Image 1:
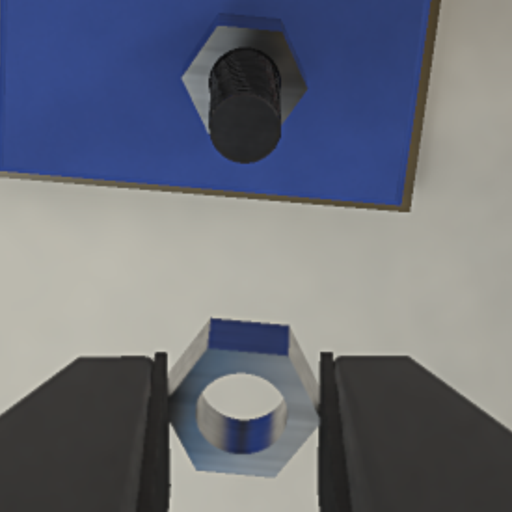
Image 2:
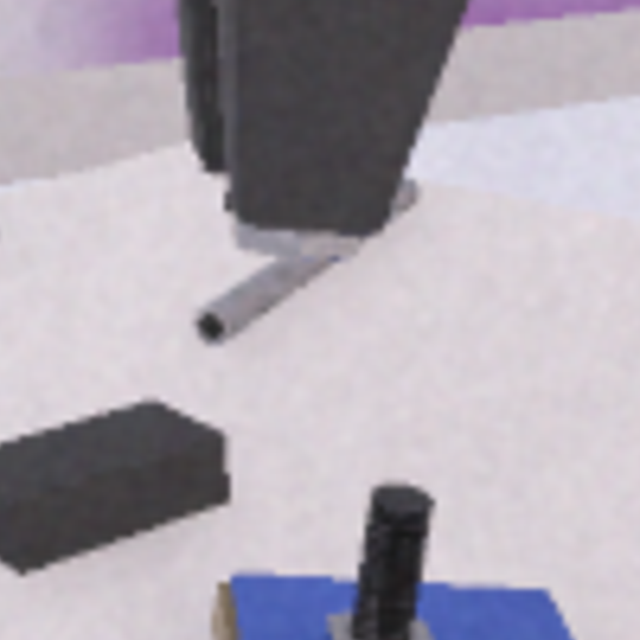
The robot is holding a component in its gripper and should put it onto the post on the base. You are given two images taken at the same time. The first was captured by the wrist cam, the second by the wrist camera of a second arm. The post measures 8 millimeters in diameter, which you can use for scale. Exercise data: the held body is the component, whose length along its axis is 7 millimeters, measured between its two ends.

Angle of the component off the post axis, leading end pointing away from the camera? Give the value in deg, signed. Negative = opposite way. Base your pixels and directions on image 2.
-1

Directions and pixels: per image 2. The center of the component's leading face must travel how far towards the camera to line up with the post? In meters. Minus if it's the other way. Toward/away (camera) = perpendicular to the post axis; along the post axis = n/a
-0.0043

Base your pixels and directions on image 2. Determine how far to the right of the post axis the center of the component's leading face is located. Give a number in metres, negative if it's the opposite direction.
-0.0158

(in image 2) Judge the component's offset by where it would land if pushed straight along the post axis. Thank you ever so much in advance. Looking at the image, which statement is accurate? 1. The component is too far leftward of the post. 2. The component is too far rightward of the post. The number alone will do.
1
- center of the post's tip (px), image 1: (245, 129)
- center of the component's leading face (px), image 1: (243, 380)
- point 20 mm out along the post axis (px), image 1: (245, 190)
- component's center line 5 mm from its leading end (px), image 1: (242, 405)
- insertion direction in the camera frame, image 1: [0.01, -0.46, 0.89]
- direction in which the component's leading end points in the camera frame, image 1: [0.04, -0.49, 0.87]
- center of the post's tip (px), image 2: (402, 495)
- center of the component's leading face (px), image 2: (292, 244)
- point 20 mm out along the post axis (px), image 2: (428, 327)
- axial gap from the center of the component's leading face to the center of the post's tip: 0.0279 m
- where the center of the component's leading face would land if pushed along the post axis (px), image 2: (267, 491)
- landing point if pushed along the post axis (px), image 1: (243, 273)

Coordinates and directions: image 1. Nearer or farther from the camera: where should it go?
nearer
